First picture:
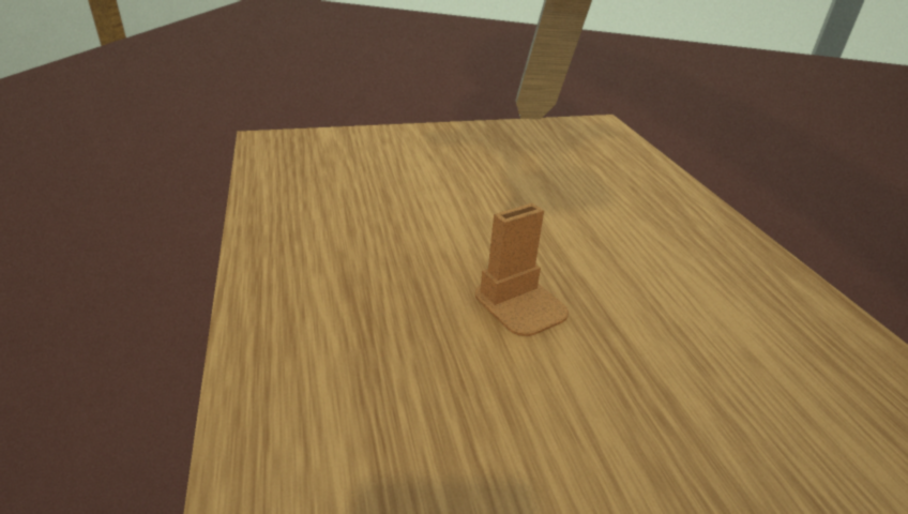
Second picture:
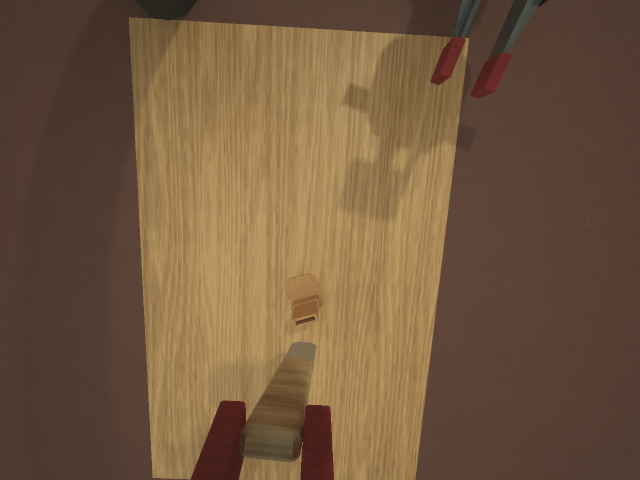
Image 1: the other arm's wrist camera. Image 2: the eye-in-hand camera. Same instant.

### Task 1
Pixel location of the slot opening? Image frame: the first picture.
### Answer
(519, 211)
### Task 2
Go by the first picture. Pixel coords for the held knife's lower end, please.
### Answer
(530, 118)
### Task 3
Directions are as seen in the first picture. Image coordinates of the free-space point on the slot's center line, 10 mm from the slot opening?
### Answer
(521, 192)
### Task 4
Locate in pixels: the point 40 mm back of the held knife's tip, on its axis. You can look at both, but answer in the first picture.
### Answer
(559, 27)
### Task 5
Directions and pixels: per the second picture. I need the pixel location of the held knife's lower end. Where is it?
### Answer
(305, 342)
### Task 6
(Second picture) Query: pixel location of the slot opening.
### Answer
(304, 320)
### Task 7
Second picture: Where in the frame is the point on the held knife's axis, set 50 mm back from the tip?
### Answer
(298, 363)
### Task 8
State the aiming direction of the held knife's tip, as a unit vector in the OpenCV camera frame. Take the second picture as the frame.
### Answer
[0.02, 0.15, 0.99]
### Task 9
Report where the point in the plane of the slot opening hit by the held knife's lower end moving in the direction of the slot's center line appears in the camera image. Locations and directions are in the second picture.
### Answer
(308, 316)
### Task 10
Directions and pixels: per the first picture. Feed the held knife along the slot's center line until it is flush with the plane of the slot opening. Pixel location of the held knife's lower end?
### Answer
(517, 217)
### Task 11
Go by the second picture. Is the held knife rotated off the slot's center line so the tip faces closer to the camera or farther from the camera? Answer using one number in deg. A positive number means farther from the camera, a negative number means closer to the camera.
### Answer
17
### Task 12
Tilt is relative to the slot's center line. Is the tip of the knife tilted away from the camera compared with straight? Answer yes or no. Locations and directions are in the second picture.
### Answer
yes
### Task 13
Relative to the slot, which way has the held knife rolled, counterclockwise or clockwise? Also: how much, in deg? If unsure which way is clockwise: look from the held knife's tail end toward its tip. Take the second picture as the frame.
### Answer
Clockwise, 21 degrees
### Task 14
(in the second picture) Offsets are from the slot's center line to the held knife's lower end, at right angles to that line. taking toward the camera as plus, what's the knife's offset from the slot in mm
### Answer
+5.0 mm
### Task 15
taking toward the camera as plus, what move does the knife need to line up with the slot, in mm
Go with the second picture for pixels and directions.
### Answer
-5.0 mm
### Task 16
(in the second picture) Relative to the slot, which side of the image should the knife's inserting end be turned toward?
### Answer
Left
